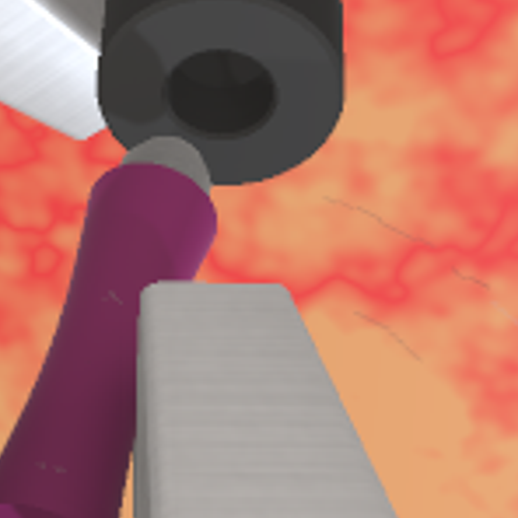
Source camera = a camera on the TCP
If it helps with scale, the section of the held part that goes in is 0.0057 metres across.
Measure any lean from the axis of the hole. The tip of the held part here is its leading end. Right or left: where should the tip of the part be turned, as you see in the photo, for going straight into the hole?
left

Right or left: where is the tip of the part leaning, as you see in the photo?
right

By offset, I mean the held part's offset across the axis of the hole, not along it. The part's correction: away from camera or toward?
Toward the camera.

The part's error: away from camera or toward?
Away from the camera.
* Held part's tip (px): [170, 162]
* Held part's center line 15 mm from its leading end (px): [112, 329]
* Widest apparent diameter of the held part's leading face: 66 px
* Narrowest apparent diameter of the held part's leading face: 50 px
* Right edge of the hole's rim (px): [273, 98]
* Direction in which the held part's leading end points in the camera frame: [0.25, -0.60, 0.76]
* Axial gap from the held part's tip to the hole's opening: 3 mm
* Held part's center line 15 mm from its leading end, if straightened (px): [158, 336]
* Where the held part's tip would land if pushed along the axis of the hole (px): [172, 134]
